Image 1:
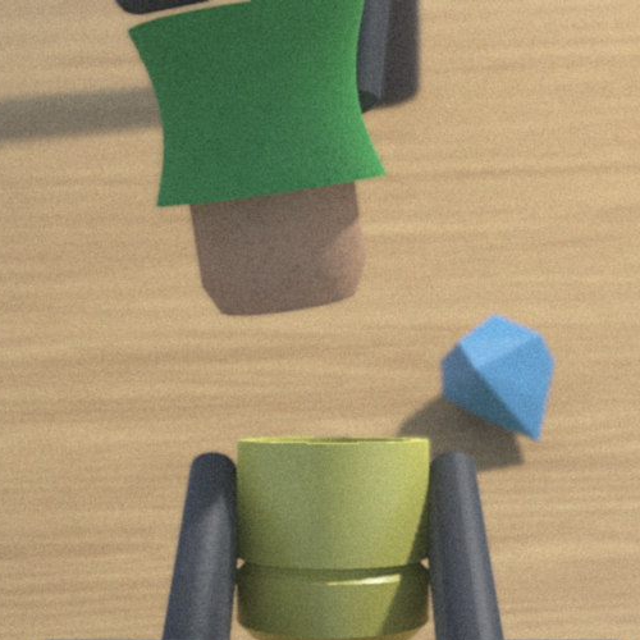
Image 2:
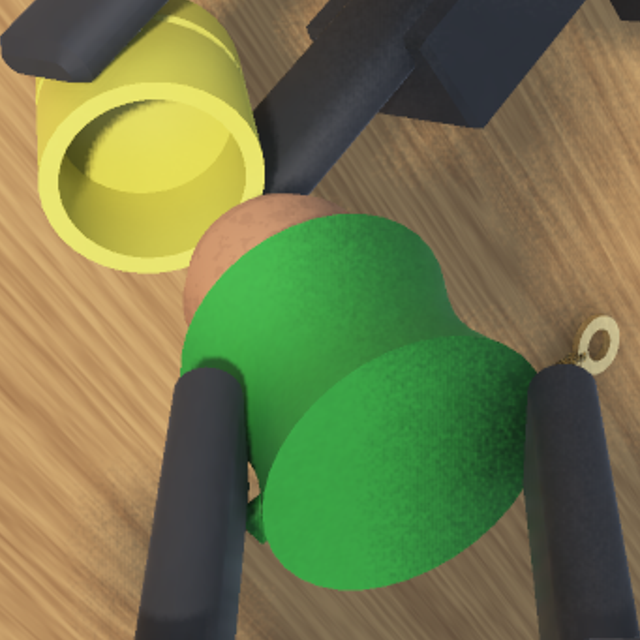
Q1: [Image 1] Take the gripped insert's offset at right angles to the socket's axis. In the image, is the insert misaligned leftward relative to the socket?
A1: Yes
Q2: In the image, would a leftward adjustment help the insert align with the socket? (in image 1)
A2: No
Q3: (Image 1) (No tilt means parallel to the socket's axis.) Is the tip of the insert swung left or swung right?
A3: It's swung right.
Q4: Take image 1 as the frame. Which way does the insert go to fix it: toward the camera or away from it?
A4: Away from the camera, 9.0 mm.
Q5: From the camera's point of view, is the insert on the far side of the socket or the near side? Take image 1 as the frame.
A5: The near side
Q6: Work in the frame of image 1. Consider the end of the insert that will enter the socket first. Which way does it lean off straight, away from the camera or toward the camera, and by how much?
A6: Away from the camera, 13°
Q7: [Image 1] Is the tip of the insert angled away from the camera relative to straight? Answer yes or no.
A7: yes
